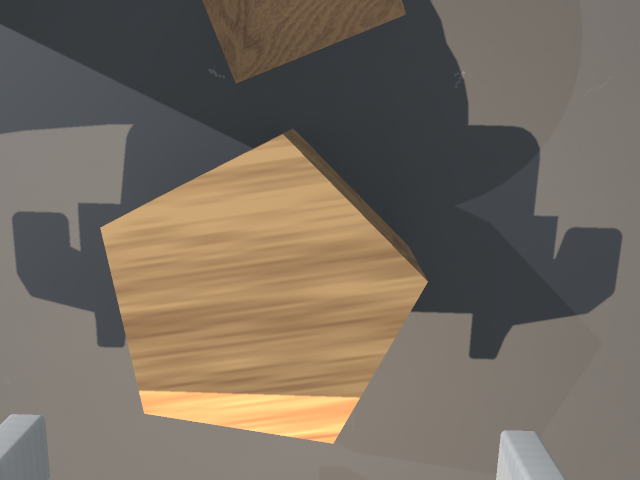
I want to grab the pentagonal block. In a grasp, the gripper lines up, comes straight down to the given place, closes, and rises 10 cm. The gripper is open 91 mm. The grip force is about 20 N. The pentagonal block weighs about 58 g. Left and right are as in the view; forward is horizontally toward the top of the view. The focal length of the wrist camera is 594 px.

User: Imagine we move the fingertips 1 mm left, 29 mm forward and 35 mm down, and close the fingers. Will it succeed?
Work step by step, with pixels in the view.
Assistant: Open fingertips: (97, 262) and (461, 273)
Their height above the table: 6 mm
Way in: clear.
The fingers overlap it by 25 mm from their tips.
Width at the pads: 65 mm
Once gripped, the pads press on it about 5° from head-on.
Weight: about 58 g
Center of mass: (265, 283), 3 mm horizontally from the middle of where it's gripped
The pads can hold that.
Answer: Yes
